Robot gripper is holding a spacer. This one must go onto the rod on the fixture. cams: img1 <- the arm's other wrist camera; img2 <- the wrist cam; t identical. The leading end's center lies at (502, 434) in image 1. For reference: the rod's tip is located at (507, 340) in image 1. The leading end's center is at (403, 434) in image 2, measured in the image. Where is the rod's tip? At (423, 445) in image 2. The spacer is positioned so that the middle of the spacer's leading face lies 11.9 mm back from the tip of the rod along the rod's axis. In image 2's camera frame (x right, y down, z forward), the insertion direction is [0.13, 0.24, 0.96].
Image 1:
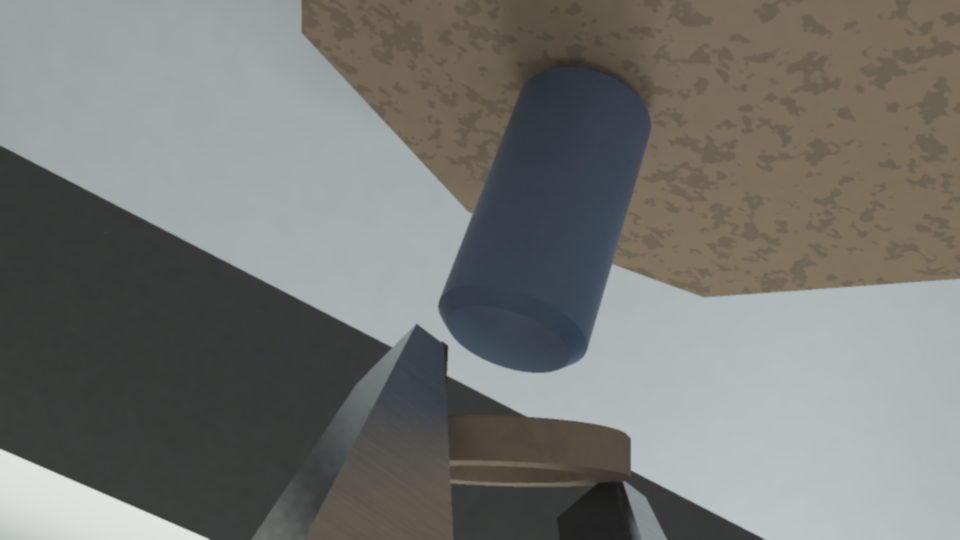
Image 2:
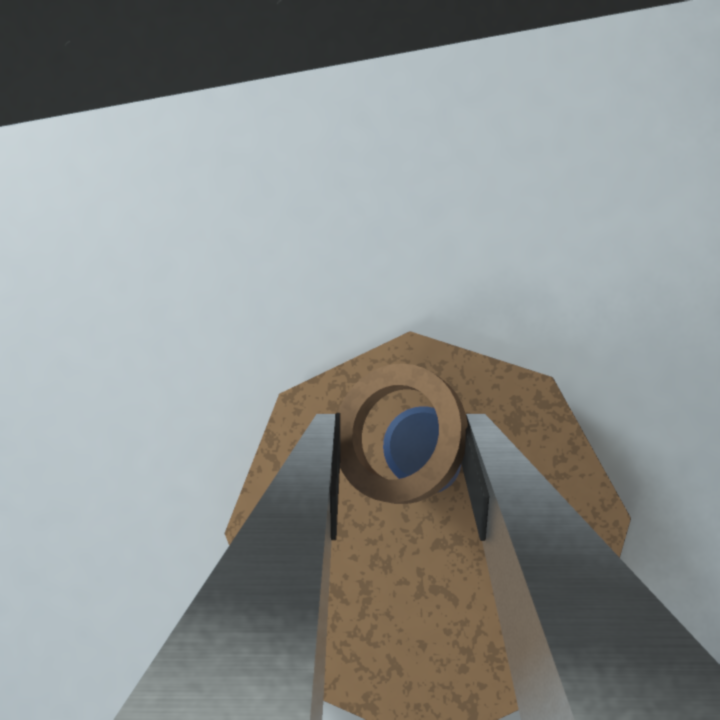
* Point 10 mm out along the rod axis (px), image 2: (421, 440)
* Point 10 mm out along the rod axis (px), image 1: (485, 405)
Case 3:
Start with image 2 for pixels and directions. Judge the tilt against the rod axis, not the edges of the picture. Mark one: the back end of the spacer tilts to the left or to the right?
left
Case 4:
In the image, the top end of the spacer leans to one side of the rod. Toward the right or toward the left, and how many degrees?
Toward the left, 20°
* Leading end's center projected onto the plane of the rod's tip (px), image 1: (527, 358)
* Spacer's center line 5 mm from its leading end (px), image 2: (394, 431)
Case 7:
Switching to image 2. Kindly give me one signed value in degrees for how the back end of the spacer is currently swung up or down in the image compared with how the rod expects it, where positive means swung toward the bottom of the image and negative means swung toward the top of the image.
-3°
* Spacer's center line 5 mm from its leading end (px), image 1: (501, 472)
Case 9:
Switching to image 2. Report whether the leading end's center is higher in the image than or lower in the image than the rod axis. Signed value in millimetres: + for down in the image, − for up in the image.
-1.3
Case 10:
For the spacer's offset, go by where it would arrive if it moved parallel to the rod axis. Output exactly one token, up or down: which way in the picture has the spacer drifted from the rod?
up
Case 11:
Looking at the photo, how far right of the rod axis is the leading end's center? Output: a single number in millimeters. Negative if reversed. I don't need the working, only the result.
-4.5
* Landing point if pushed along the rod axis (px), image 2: (406, 440)
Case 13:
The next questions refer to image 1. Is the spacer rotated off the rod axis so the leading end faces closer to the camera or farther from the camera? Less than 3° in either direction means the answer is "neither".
Closer
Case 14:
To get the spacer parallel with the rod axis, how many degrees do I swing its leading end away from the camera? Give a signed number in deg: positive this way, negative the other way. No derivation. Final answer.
+12
